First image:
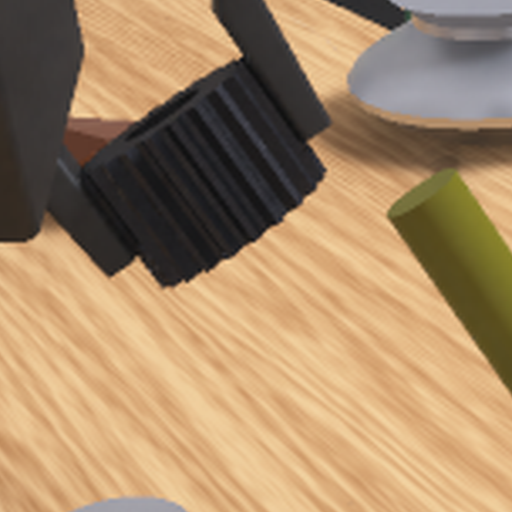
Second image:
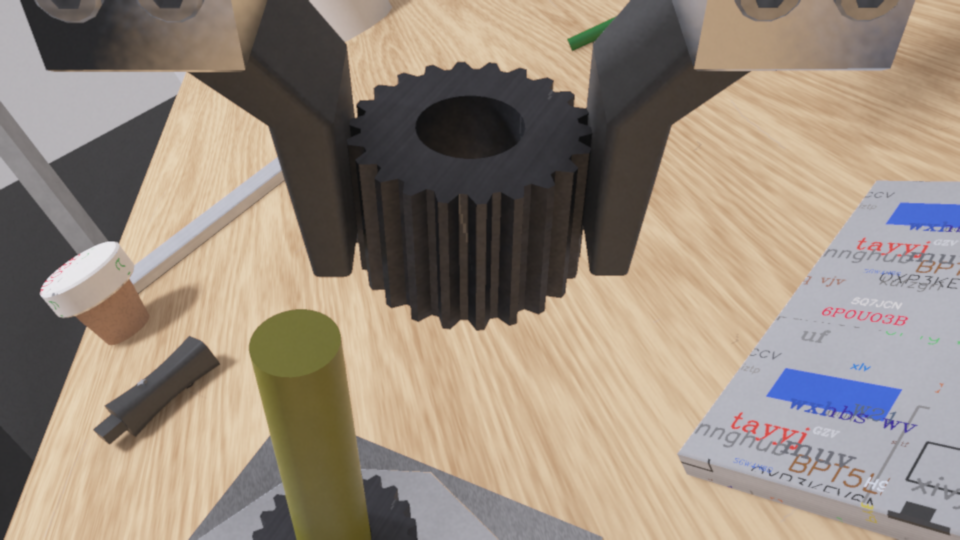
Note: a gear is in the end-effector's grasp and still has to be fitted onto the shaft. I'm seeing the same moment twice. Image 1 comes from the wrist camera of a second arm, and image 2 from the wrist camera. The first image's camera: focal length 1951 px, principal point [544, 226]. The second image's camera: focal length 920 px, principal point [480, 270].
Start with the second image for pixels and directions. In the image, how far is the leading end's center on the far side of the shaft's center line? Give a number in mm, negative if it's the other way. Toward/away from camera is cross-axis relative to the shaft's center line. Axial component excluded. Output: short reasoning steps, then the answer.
The second image: leading end at [470, 250], shaft at [295, 341]
The first image: leading end at [243, 227], shaft at [420, 192]
Let g be the gap along the axis, d the offset away from the second image's camera, and s the offset to the right in the second image
s ≈ 22.7 mm
In the second image it looks 6.6 mm out along the axis: 0.68 g + 0.72 d - 0.1 s = 6.6
In the first image it looks 9.5 mm out along the axis: 0.98 g - 0.21 d - 0.04 s = 9.5
Solving: g = 11.0 mm, d = 1.9 mm
Final answer: 1.9
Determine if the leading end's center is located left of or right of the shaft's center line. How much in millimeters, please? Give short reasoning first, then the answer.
Leading end at [470, 250], shaft at [295, 341]
Gap along the axis ≈ 11.0 mm
Pushed straight on, it lands at [470, 312]
Its miss has a component of 177.6 px right
Scale that way ≈ 7.83 px/mm
Offset = 177.6 / 7.83 = 22.7 mm
Final answer: 22.7 mm right
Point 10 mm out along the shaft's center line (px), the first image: [380, 133]
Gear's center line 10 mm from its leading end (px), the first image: [199, 166]
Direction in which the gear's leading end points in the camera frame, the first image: [0.54, 0.80, 0.26]
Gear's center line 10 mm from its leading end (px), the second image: [470, 185]
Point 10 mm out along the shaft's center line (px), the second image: [283, 285]
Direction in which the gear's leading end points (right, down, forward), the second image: [-0.01, 0.73, 0.69]
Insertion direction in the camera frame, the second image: [0.00, 0.72, 0.69]
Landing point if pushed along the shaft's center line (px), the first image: [291, 293]
